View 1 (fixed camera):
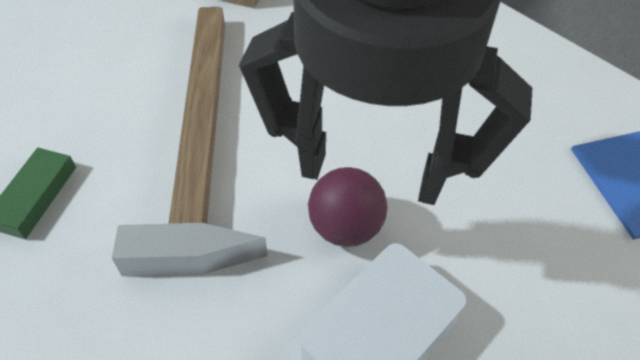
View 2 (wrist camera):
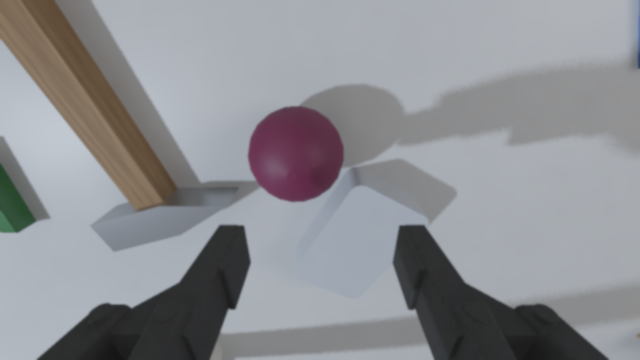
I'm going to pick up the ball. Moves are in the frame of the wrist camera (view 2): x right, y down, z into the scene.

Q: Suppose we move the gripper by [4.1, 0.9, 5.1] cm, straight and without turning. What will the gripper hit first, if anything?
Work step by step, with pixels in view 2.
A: Path of the gripper's tip: [321, 244] to [391, 237]
Height above the table: 7.9 cm to 3.8 cm
Nothing is in the way.
Answer: Nothing

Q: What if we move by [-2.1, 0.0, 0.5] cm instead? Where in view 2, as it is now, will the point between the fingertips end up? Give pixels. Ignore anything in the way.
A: [268, 241]

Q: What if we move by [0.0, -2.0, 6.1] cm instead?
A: [320, 187]

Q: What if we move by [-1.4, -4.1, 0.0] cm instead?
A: [285, 134]
